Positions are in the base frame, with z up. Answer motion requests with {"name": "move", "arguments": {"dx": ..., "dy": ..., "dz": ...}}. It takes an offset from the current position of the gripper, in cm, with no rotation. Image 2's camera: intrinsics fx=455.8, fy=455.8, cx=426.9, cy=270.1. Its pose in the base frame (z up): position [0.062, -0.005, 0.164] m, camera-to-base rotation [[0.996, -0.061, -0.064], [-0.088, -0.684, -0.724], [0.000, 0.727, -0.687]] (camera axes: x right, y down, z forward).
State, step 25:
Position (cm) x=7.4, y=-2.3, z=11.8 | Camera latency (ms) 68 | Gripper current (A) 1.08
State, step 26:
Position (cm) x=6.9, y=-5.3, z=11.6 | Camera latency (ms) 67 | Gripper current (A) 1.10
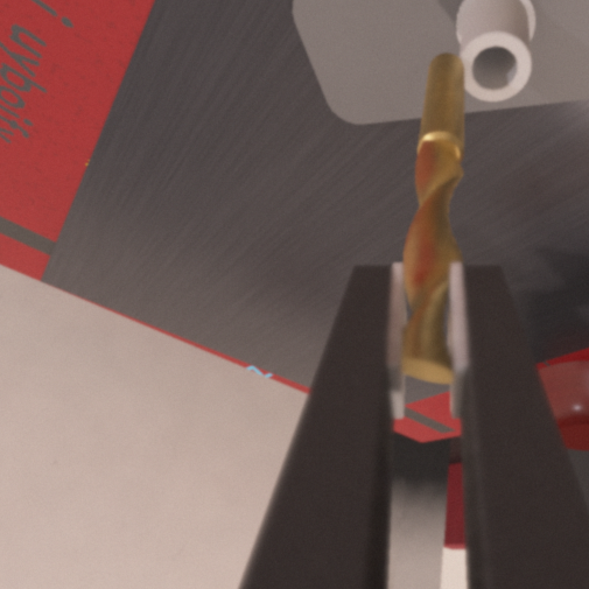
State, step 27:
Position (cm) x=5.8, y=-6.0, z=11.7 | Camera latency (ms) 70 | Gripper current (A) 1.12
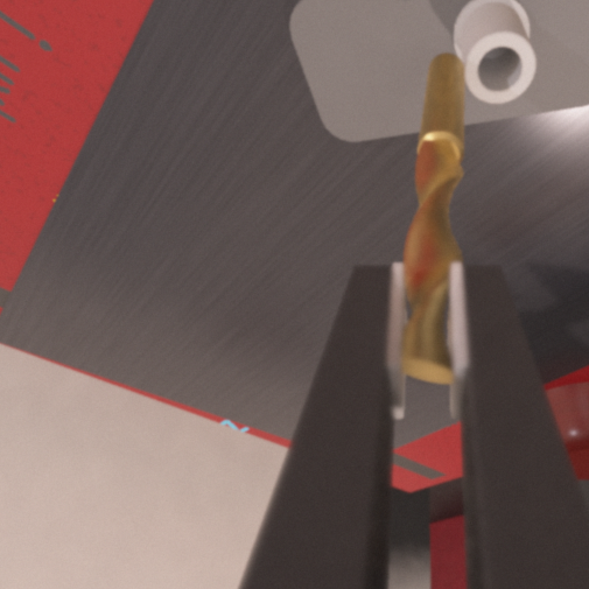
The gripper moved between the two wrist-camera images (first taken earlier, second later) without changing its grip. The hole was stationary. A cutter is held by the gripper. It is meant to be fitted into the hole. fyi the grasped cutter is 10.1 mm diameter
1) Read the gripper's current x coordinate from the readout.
5.8 cm
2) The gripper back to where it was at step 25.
{"name": "move", "arguments": {"dx": 1.6, "dy": 3.7, "dz": 0.1}}
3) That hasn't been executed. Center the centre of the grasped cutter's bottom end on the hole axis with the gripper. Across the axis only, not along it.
{"name": "move", "arguments": {"dx": 1.5, "dy": -0.2, "dz": 0.0}}
